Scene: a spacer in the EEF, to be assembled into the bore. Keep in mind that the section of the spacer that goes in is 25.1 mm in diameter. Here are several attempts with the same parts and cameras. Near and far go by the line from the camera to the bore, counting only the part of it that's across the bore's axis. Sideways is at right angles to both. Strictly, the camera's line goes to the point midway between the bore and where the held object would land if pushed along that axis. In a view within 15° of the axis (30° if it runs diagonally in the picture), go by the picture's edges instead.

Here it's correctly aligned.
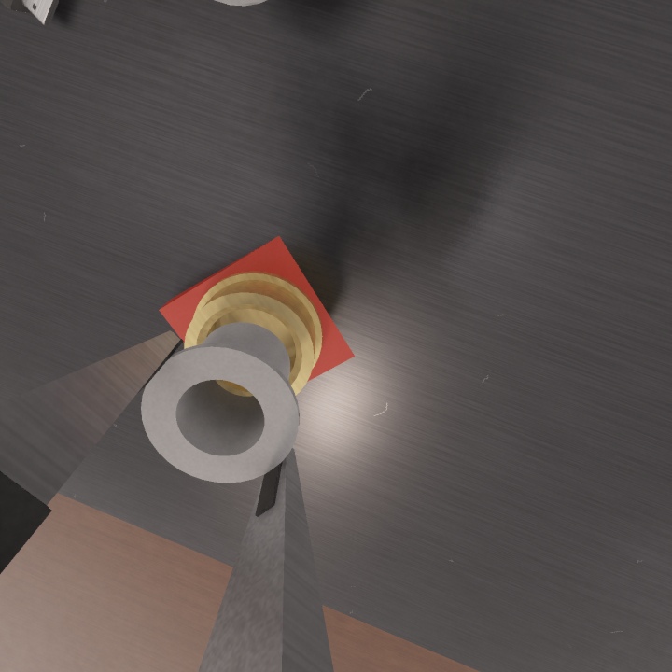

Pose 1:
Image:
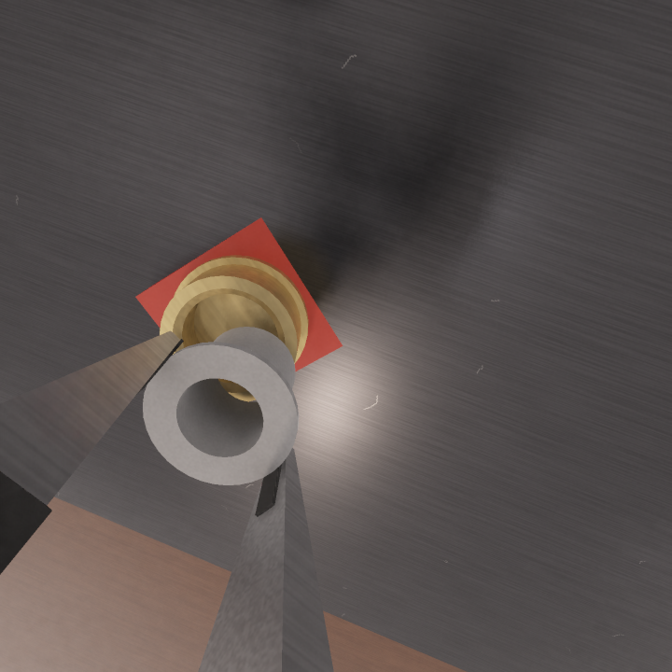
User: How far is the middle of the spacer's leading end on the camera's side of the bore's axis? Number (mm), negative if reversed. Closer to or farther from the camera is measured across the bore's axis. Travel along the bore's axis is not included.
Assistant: -4.0
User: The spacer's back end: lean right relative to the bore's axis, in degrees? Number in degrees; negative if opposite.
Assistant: -4
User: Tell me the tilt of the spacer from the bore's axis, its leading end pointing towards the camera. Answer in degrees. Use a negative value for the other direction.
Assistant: -1
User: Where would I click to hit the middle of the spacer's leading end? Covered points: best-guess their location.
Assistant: (250, 370)
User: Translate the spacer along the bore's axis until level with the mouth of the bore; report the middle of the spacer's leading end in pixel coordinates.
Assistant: (251, 368)
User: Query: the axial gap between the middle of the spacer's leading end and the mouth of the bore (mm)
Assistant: 1.6 mm

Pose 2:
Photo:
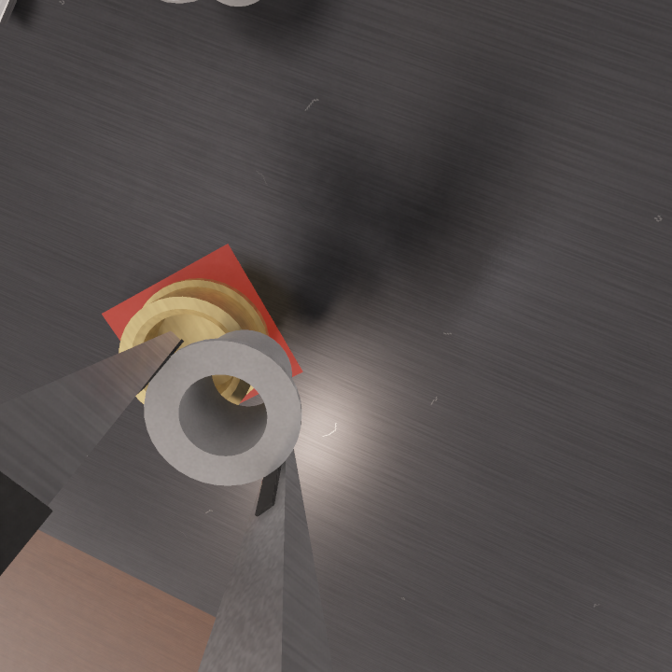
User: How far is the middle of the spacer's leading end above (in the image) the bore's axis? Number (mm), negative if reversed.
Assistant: -2.8
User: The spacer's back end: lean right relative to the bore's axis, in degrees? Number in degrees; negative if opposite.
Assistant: 0
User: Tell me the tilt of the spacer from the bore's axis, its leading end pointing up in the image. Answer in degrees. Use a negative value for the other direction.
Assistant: -2
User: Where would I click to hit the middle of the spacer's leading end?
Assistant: (246, 374)
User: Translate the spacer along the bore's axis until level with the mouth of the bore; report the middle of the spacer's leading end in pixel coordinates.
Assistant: (247, 371)
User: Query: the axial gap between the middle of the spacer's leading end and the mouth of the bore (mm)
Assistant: 1.7 mm

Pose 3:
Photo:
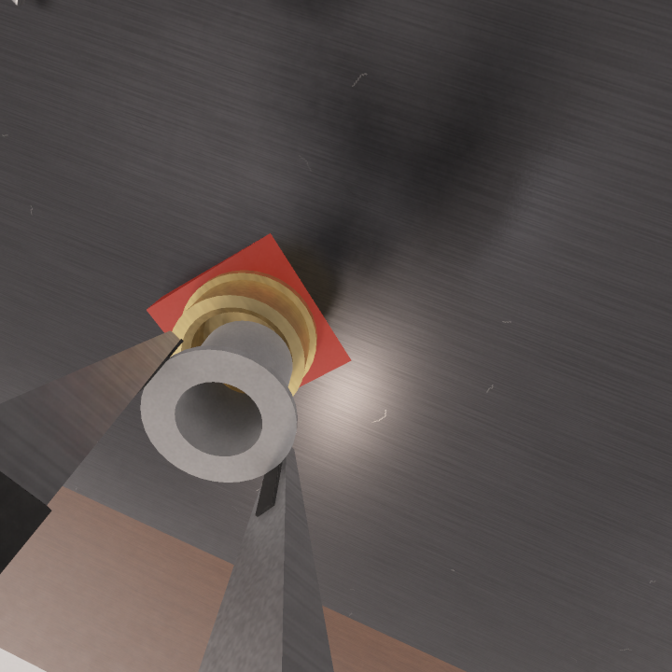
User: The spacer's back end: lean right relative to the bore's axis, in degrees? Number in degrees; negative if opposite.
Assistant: 0
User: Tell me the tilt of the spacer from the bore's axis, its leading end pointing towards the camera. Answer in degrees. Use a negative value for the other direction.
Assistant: 0
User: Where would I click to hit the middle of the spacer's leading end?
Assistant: (246, 363)
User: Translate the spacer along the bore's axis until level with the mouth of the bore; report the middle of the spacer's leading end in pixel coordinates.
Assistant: (246, 363)
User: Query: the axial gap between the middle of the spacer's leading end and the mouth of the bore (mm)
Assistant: 0.2 mm

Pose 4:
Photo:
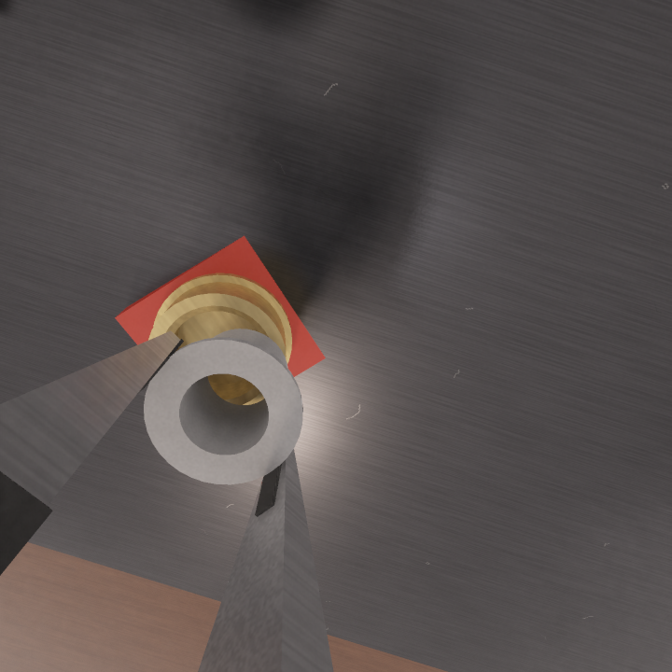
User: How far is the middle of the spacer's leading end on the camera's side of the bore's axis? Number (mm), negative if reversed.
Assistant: -1.6
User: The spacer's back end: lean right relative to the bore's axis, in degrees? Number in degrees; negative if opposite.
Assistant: -5
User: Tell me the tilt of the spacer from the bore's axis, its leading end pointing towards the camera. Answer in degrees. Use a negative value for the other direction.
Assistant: -3
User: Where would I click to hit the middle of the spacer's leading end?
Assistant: (242, 373)
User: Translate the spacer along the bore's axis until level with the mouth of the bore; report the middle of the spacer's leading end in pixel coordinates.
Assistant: (242, 371)
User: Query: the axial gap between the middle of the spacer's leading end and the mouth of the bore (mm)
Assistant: 1.4 mm

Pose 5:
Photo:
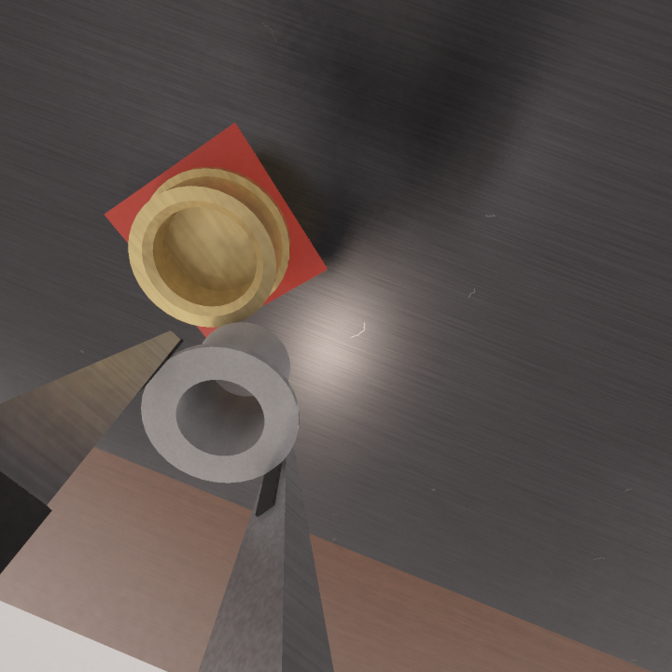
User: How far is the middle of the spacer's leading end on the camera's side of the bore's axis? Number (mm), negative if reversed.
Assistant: -19.3
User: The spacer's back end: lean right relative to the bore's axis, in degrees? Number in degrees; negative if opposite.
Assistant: -3
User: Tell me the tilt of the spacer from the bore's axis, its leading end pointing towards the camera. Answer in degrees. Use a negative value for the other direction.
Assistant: -6
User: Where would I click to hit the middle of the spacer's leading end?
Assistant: (244, 365)
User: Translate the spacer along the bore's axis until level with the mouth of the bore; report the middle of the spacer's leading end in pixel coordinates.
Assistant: (247, 355)
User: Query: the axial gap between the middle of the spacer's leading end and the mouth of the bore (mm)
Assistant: 5.0 mm

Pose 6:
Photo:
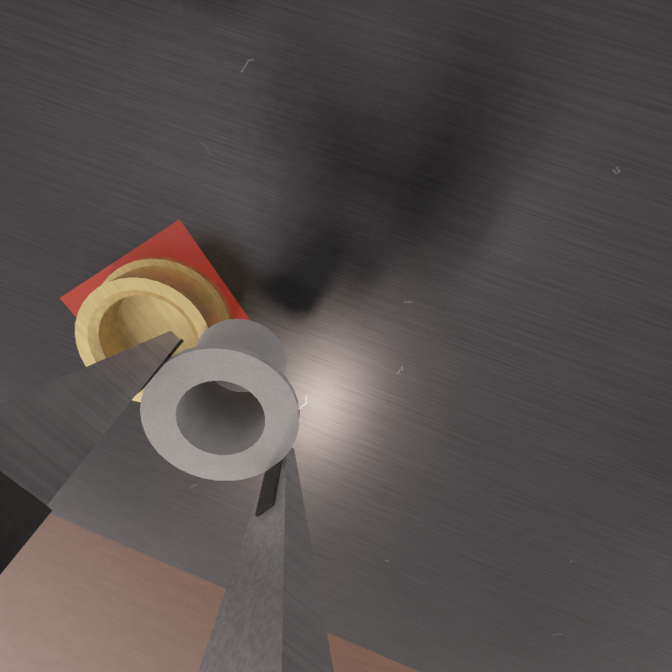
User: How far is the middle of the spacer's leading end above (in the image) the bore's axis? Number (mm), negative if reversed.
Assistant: -4.2
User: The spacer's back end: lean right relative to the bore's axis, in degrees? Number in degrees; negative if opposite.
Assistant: +2
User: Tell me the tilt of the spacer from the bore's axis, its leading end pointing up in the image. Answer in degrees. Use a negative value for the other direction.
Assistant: +2
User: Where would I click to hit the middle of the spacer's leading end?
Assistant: (240, 361)
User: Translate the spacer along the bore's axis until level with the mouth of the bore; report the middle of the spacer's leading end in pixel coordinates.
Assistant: (242, 358)
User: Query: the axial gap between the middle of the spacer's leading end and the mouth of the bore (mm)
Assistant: 2.3 mm

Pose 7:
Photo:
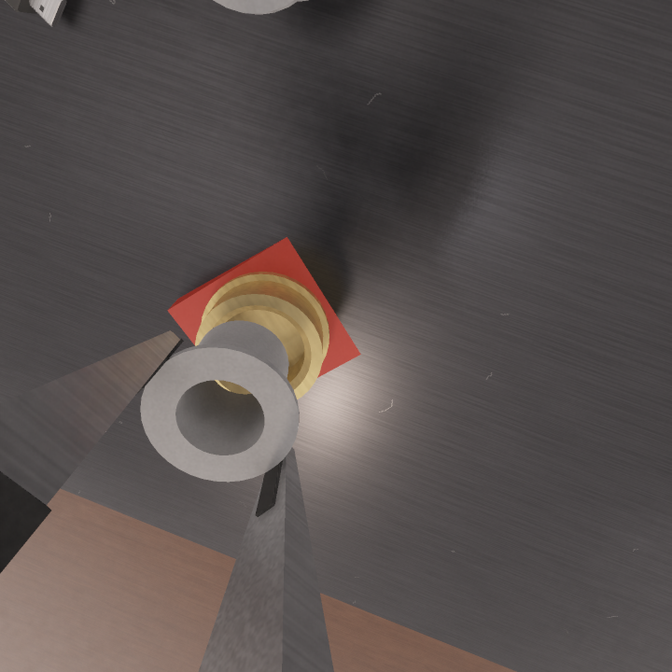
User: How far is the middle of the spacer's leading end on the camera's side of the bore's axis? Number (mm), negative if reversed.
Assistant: +0.3
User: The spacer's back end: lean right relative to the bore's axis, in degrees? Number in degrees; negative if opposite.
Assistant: 0
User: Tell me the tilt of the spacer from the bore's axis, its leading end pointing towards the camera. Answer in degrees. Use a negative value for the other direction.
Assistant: 0
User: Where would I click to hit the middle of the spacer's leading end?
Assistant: (242, 363)
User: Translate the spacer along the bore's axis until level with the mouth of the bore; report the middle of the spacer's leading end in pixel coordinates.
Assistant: (248, 350)
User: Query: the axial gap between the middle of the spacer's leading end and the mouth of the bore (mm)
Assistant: 9.0 mm
